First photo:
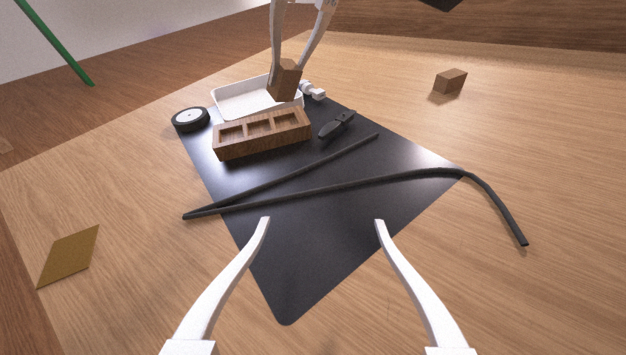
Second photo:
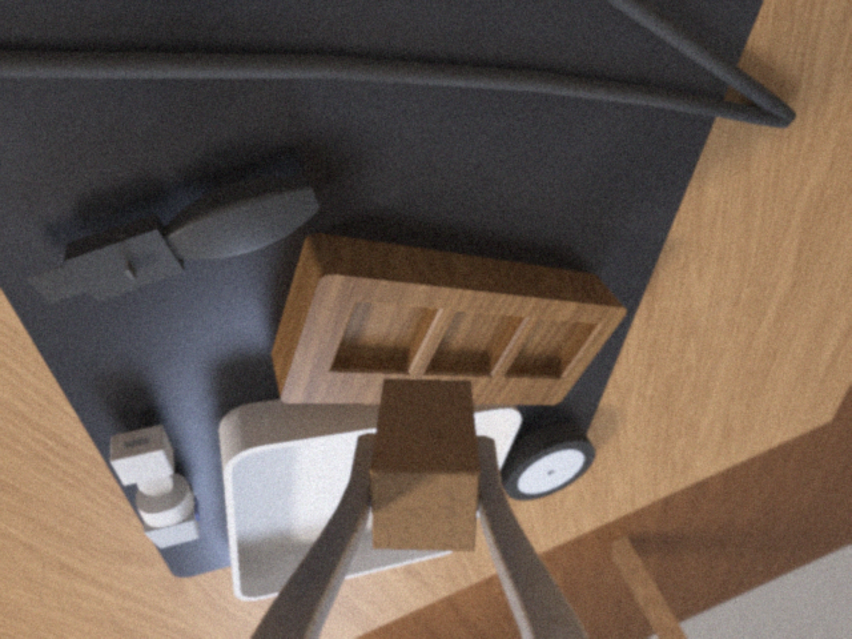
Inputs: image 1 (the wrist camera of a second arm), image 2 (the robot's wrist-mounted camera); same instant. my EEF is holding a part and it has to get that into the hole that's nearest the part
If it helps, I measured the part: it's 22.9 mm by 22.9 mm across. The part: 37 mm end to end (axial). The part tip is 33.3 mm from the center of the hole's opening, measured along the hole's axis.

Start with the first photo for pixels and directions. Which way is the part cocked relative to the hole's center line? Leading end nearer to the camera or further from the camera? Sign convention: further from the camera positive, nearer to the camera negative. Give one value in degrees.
9

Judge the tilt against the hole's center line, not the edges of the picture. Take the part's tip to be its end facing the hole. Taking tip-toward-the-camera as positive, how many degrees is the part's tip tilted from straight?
-9 degrees

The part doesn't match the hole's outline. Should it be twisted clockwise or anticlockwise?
clockwise

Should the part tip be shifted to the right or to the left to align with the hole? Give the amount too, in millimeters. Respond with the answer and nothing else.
0.6 mm right

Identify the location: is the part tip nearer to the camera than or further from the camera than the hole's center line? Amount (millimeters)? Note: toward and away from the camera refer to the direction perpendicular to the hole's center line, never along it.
3.8 mm nearer

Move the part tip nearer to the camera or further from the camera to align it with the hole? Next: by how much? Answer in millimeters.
3.8 mm further

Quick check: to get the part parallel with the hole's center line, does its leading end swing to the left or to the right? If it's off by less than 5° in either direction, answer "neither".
Right

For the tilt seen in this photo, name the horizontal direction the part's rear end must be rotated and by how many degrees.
Left, 25°

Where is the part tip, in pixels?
[279, 96]

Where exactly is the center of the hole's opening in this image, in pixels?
[285, 120]

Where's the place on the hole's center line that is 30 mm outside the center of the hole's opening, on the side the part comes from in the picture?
[280, 97]

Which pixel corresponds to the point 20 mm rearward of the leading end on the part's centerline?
[284, 79]

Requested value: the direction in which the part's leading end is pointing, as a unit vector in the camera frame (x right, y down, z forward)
[-0.37, 0.61, 0.70]

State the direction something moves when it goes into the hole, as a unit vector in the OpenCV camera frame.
[0.09, 0.68, 0.72]

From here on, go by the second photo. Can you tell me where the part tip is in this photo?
[426, 414]

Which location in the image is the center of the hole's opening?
[385, 340]

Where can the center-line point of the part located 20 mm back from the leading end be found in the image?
[425, 462]

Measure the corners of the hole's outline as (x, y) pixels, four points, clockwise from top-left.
[357, 303], [440, 310], [409, 372], [331, 370]

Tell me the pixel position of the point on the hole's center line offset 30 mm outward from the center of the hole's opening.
[414, 414]

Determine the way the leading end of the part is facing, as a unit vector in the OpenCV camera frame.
[0.02, -0.45, 0.89]

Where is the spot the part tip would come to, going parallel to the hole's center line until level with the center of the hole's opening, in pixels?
[392, 332]

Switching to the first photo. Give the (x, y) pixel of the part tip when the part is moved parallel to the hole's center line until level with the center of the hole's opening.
[285, 121]

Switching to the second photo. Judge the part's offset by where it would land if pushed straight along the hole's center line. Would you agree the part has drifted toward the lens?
Yes

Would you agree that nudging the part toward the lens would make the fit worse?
Yes
